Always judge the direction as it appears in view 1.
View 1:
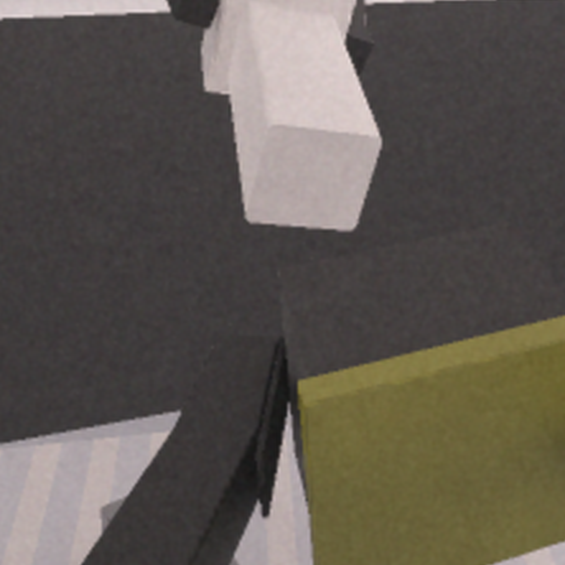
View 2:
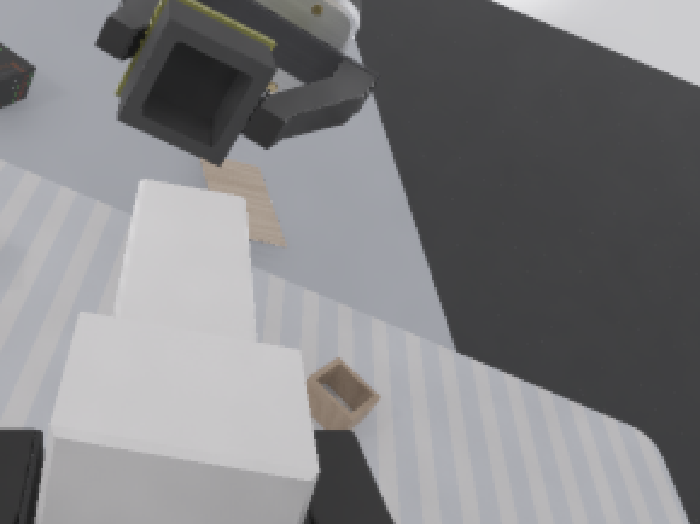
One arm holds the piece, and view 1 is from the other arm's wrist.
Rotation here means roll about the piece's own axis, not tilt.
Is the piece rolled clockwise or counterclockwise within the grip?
Counterclockwise
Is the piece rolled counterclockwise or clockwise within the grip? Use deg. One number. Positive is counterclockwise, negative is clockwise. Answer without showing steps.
10
